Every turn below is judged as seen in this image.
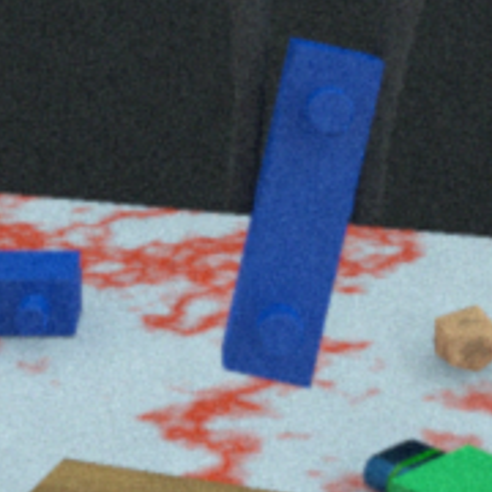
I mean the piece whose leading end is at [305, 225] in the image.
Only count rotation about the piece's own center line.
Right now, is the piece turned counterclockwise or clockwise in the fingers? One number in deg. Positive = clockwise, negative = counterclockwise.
7
